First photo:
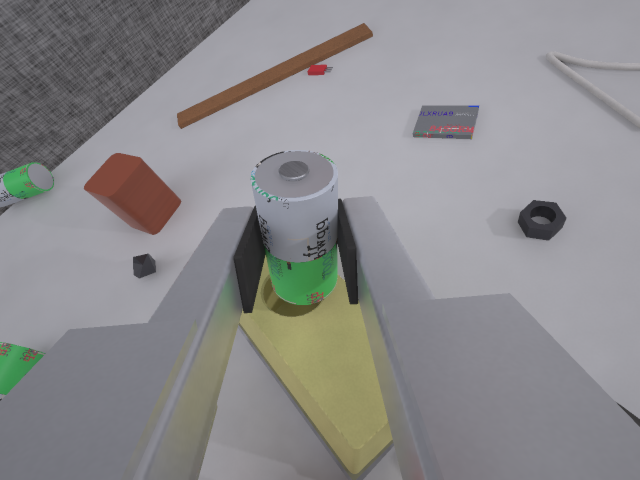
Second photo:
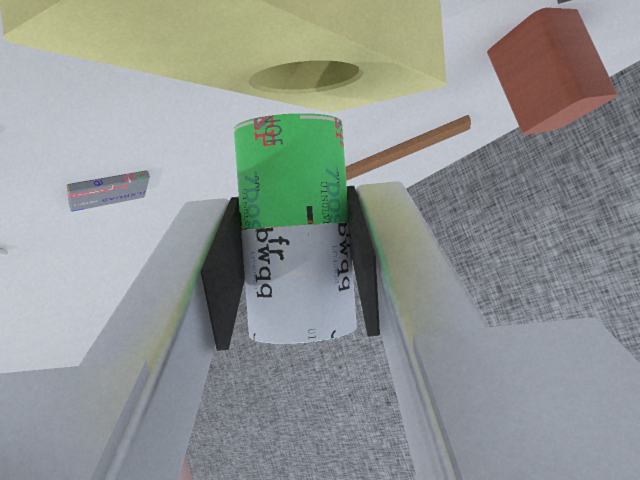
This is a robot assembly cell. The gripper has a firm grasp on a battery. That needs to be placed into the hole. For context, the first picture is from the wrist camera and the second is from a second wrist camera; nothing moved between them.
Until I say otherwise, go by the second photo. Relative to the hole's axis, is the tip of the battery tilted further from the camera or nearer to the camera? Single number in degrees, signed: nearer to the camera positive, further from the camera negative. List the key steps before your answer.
Tip at [288, 125]
50 mm back along its center line: [303, 332]
If it were straight, that would be at [305, 331]
The difference has a component of 0.6 px nearer to the camera
At about 0.87 px/mm, that's 0.6 / 0.87 = 0.7 mm
Its tail end leans asin(0.7 / 50) = 1° that way, so its tip points further from the camera
Answer: -1
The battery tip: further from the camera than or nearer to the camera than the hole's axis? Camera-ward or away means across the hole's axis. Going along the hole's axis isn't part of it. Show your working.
The second photo: tip at [288, 125], hole at [306, 78]
The first photo: tip at [304, 277], hole at [293, 288]
Let g be the gap along the axis, d the offset away from the second photo's camera, and s the offset to the right in the second photo
s ≈ -5.3 mm
In the second photo it looks 10.2 mm out along the axis: 0.96 g + 0.26 d + 0.01 s = 10.2
In the first photo it looks 3.5 mm out along the axis: 0.62 g + 0.78 d + 0.11 s = 3.5
Solving: g = 11.8 mm, d = -4.1 mm
Answer: nearer
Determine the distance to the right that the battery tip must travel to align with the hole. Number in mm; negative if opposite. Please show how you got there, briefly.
Tip at [288, 125], hole at [306, 78]
Gap along the axis ≈ 11.7 mm
Pushed straight in, it lands at [283, 75]
Its miss has a component of 21.9 px to the left
Scale that way ≈ 4.11 px/mm
Offset = 21.9 / 4.11 = 5.3 mm
Answer: +5.3
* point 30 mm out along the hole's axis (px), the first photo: [286, 238]
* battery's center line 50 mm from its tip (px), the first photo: [294, 172]
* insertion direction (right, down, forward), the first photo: [0.05, 0.72, 0.70]
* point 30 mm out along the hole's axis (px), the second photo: [316, 200]
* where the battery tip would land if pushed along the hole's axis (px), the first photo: [306, 295]
